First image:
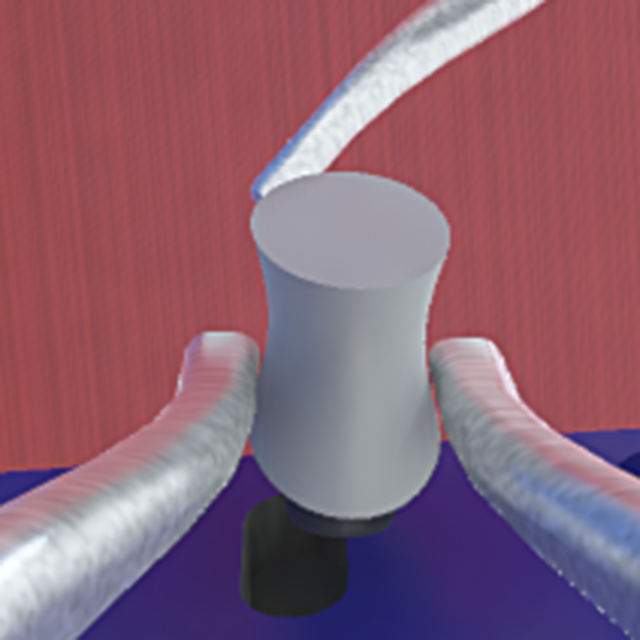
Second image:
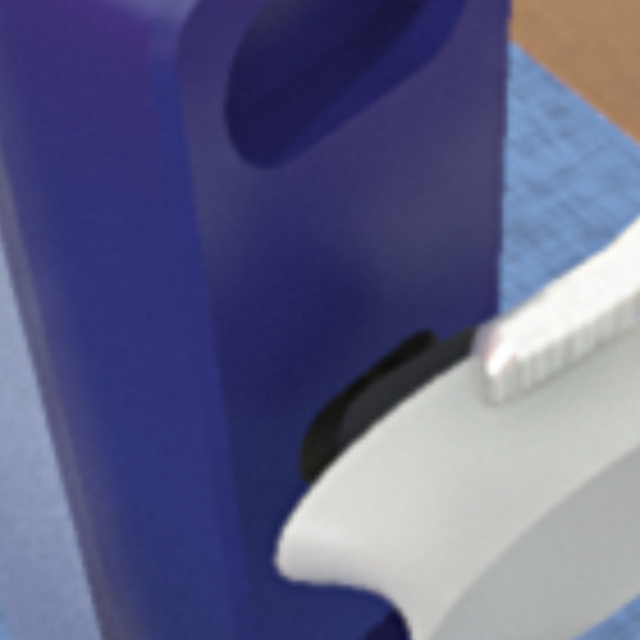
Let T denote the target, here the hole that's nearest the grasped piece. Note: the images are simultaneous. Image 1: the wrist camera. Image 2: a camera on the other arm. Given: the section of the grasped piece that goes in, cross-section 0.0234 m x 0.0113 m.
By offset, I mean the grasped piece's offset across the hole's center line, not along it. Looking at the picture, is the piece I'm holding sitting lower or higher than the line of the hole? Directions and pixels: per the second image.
higher
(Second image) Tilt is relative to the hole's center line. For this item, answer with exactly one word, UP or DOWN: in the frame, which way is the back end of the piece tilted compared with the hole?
DOWN
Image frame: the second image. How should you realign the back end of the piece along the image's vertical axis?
Tilt it up
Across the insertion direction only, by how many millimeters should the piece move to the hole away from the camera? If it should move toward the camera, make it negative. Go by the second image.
+4 mm
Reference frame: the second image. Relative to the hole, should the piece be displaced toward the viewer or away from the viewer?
Away from the viewer
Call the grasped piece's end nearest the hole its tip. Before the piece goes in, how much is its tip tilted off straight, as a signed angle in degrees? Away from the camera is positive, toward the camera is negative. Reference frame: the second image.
+10°
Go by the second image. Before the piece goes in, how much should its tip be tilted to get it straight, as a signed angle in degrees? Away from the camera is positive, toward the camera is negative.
-10°
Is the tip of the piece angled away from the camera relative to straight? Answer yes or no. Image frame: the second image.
yes
